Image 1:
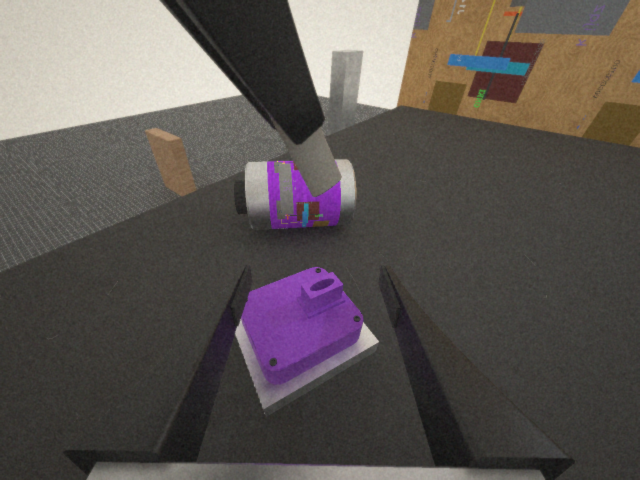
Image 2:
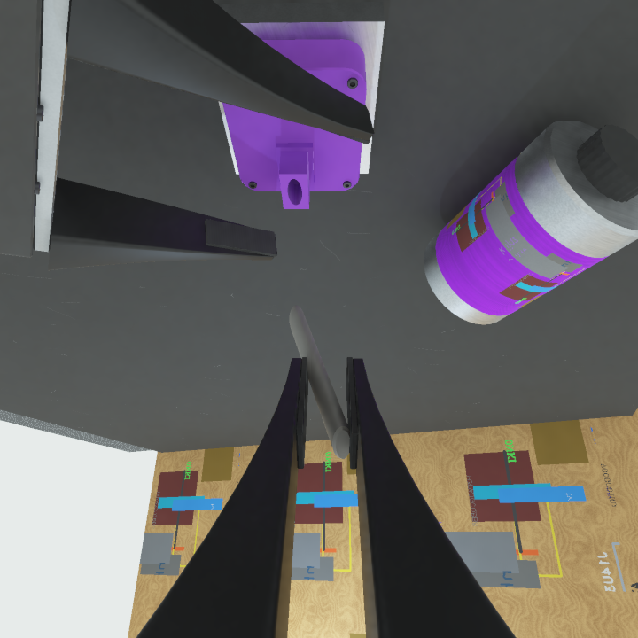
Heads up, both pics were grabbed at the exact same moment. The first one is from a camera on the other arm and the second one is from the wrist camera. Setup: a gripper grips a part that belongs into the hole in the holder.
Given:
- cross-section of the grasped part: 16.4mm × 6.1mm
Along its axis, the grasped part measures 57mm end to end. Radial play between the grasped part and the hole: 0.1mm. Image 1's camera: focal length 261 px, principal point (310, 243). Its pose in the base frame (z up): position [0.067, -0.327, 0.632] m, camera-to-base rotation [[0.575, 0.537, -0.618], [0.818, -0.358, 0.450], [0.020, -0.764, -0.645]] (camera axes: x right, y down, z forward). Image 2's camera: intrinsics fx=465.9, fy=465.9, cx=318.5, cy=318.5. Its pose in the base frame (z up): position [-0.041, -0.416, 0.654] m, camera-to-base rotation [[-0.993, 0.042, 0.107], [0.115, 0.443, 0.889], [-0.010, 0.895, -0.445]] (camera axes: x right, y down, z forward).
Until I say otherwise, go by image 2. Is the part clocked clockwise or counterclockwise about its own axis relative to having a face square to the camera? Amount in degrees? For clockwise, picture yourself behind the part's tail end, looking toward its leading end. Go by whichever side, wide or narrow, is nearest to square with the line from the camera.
clockwise, 9.6°
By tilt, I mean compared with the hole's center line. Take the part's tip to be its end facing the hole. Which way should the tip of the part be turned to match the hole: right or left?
Right
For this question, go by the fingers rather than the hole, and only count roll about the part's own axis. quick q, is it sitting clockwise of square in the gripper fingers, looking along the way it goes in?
no
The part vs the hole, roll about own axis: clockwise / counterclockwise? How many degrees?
clockwise, 0.1°
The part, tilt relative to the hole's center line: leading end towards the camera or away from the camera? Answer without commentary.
away
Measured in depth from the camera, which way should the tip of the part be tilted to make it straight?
Toward the camera
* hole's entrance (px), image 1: (322, 284)
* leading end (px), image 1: (327, 187)
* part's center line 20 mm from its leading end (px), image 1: (307, 146)
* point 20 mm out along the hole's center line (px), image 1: (324, 260)
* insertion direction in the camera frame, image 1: [-0.02, 0.76, 0.64]
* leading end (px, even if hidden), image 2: (296, 320)
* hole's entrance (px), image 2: (294, 192)
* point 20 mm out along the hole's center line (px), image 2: (293, 229)
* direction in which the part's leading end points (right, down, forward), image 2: [-0.27, -0.63, 0.73]
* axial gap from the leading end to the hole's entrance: 62 mm
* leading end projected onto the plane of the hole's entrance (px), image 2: (301, 194)
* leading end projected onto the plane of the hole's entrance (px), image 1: (321, 280)
